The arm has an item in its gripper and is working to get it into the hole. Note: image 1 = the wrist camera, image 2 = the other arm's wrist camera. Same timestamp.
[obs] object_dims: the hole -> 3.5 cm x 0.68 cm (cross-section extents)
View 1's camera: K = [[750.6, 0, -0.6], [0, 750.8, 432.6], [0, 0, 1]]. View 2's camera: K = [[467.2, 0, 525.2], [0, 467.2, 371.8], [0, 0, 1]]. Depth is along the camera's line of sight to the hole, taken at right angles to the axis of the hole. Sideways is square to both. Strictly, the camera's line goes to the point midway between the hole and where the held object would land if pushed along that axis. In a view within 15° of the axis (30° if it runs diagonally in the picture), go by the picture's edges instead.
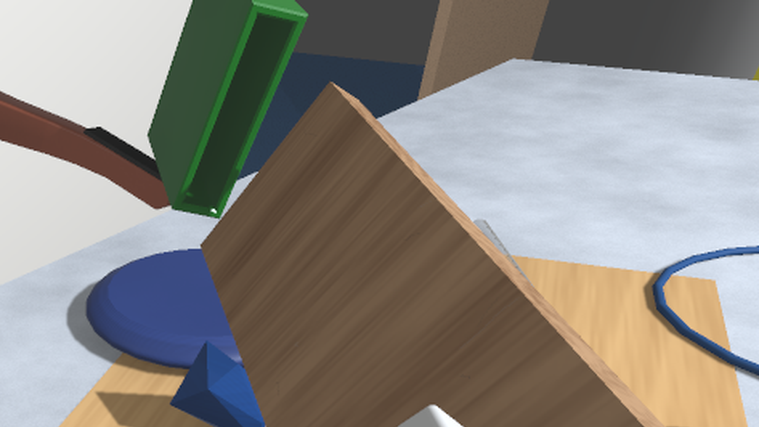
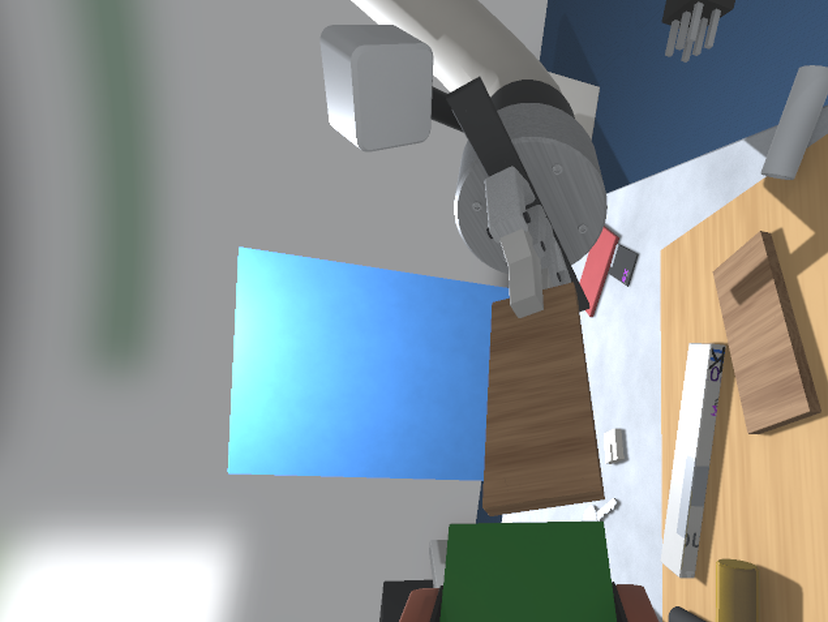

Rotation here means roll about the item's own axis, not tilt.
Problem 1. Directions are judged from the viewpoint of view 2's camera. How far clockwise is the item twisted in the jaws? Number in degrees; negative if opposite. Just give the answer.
8
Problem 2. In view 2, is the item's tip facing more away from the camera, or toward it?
Toward
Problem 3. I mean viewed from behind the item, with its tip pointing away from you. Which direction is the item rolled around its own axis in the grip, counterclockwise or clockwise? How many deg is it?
8° counterclockwise
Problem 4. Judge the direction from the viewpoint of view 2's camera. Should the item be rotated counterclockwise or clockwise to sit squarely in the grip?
Counterclockwise
